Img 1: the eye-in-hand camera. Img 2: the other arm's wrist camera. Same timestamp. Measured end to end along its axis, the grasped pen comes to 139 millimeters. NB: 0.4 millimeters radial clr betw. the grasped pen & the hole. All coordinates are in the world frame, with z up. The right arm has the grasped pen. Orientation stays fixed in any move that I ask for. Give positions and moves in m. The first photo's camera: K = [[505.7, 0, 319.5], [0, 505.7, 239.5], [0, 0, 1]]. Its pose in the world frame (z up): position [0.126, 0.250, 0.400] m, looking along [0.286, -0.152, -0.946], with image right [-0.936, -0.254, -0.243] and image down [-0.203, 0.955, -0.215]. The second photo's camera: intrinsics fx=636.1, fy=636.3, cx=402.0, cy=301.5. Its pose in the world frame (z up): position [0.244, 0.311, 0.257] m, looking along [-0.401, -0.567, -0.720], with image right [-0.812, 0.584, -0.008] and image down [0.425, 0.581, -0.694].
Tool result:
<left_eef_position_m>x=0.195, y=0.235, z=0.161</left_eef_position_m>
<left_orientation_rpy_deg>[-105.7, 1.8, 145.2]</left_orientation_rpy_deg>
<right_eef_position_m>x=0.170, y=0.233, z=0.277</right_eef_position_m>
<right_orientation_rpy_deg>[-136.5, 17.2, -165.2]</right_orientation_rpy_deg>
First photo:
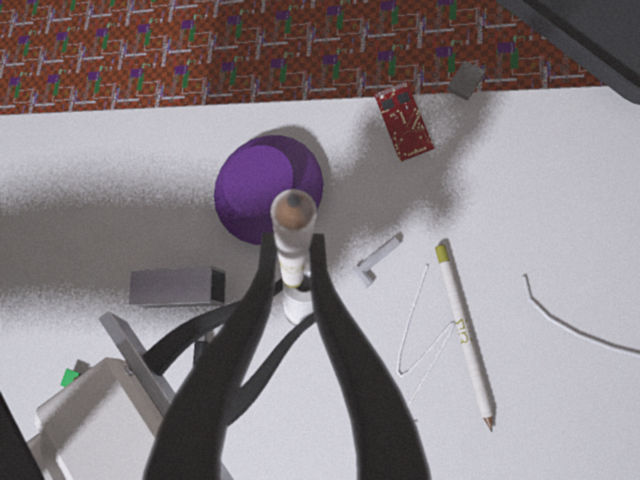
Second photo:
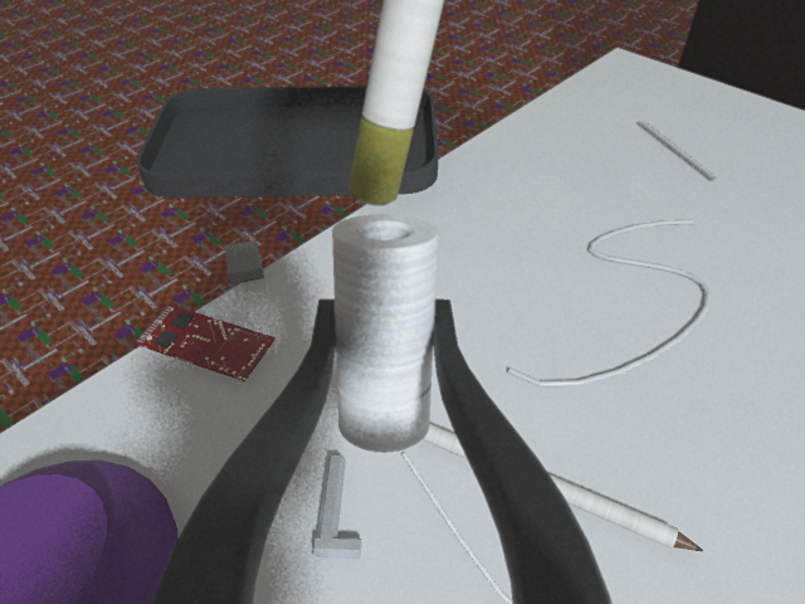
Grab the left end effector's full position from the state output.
x=0.195, y=0.235, z=0.161
